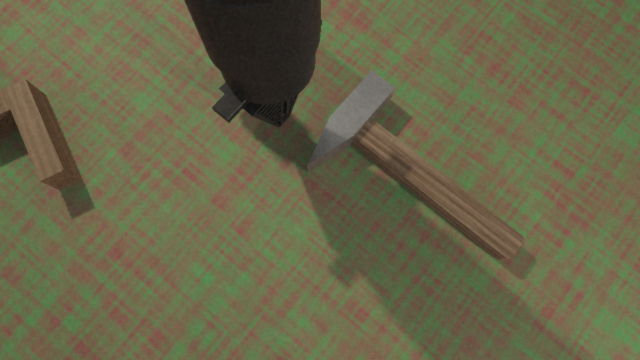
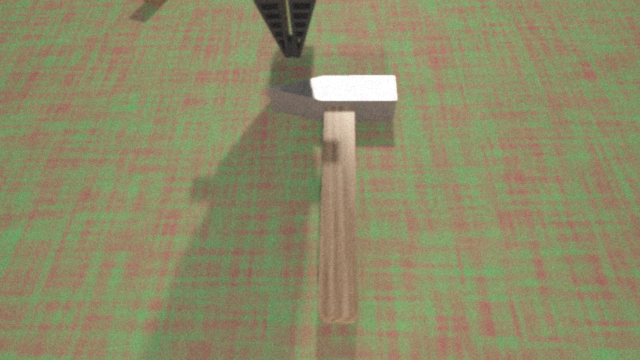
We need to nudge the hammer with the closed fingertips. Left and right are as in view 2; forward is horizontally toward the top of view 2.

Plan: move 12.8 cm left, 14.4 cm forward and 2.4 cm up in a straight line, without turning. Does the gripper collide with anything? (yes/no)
no
